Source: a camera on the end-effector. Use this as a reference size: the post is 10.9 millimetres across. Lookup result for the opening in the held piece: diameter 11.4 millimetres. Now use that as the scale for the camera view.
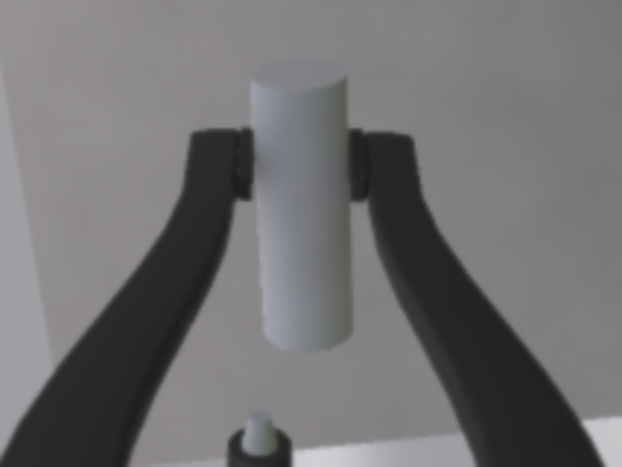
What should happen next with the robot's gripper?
Tilt the held piece's back end 4° right, pivoting on its leading end. Move the held piece 7.0 mm left and 6.6 mm toward the camera. Then slide it straight on.
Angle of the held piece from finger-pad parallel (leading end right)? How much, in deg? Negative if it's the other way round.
+3
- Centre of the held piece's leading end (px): (309, 329)
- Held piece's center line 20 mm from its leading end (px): (304, 210)
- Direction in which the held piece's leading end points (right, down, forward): [0.04, 0.94, 0.35]
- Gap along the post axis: 11.0 mm
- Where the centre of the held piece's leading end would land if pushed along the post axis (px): (307, 392)
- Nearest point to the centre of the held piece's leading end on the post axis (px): (261, 352)
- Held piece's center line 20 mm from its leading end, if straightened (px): (312, 210)
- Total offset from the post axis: 9.7 mm
